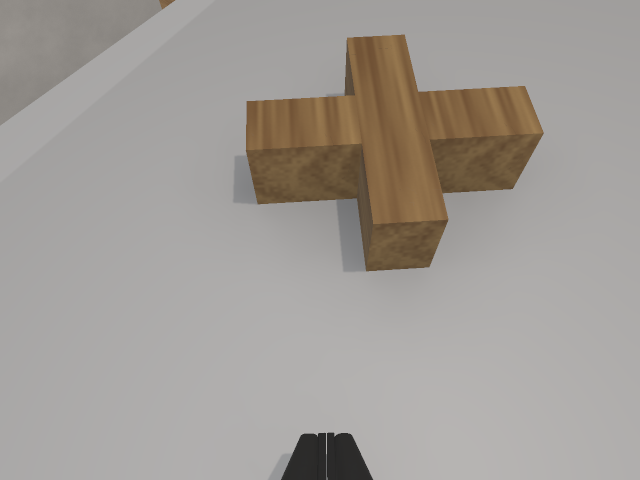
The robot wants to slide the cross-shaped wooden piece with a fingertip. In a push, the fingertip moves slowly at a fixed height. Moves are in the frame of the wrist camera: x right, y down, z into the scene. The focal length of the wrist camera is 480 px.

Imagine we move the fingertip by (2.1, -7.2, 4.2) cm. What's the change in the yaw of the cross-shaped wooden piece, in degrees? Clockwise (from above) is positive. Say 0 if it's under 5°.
0
